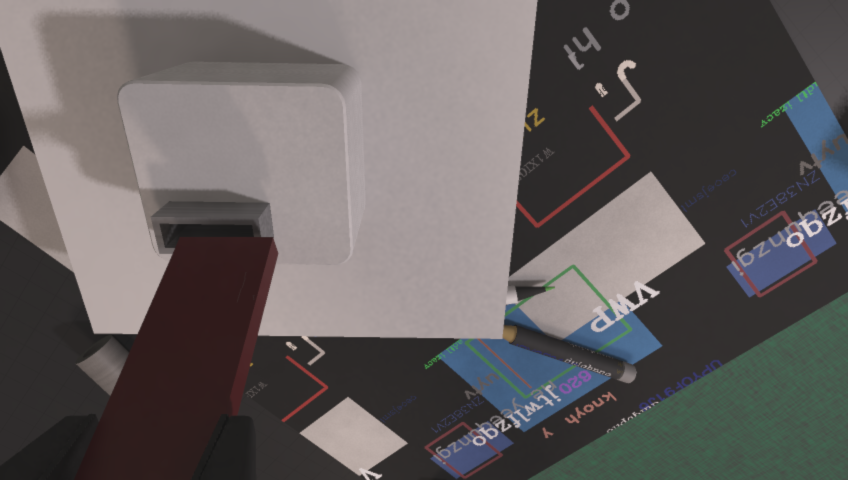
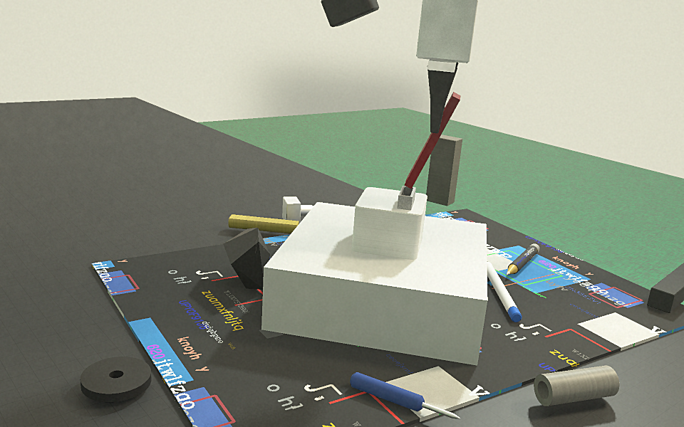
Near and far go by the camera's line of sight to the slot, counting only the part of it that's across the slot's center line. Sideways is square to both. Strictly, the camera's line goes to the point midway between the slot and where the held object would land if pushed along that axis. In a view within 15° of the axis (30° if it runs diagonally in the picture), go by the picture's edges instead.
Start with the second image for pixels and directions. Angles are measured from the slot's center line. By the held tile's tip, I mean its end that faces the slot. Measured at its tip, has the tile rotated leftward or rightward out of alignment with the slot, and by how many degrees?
Leftward, 21°
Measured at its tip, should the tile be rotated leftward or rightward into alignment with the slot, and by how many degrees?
Rightward, 21°
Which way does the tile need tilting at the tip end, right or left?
Right
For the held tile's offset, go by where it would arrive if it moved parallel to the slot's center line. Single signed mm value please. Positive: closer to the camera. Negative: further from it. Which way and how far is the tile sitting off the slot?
-7
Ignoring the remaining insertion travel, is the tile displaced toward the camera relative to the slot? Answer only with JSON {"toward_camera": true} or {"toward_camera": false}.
{"toward_camera": false}
